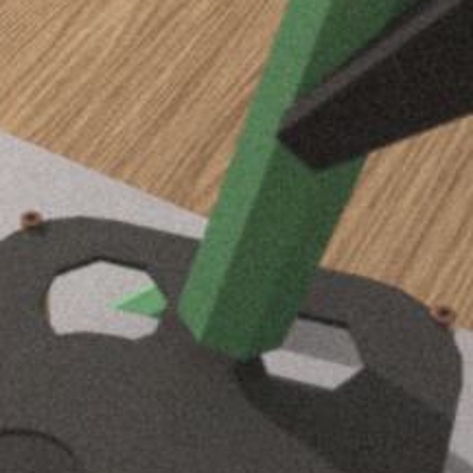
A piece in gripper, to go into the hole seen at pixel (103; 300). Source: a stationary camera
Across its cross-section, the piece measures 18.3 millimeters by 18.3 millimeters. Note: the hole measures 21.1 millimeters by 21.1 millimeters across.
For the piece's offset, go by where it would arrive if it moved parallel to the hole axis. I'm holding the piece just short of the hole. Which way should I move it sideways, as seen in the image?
Left.

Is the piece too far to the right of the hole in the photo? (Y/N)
Y

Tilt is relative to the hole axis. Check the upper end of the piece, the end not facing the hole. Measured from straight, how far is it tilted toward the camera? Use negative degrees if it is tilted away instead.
4°

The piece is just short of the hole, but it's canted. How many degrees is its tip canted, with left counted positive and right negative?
+12°

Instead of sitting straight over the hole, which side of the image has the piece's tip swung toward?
Left

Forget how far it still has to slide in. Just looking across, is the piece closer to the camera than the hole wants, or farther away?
closer

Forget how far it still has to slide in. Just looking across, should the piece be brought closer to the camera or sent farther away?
farther away
